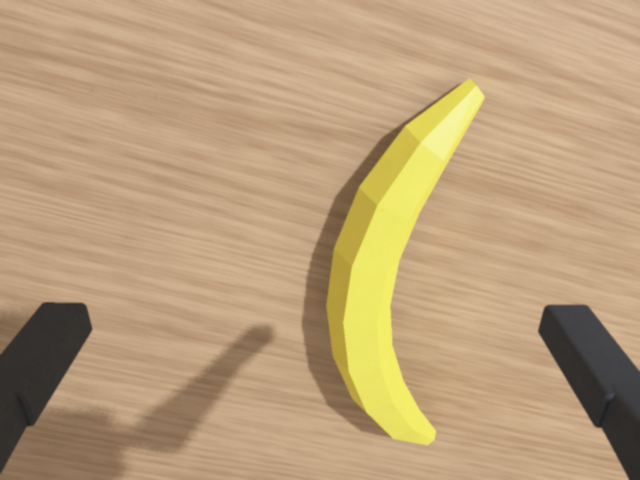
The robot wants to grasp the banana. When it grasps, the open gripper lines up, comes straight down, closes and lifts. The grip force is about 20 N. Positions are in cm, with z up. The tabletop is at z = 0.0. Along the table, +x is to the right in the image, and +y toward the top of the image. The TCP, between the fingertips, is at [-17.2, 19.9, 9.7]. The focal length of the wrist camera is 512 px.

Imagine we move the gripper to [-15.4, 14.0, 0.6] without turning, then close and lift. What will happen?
It's held firmly, and lifts cleanly.

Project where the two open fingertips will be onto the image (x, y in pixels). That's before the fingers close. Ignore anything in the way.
[248, 299] and [471, 300]

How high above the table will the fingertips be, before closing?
0.6 cm
